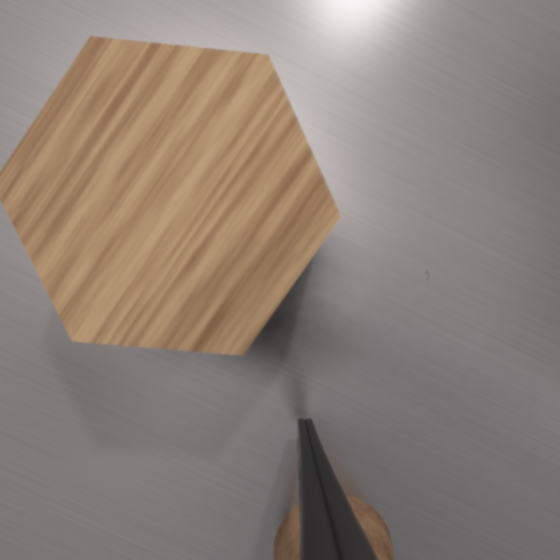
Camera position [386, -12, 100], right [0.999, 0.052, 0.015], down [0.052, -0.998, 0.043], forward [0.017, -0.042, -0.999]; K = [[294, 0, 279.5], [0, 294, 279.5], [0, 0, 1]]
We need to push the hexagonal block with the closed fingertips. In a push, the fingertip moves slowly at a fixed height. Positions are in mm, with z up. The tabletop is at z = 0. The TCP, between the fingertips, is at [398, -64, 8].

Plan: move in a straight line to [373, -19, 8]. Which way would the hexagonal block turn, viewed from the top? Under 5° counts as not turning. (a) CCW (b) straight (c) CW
b
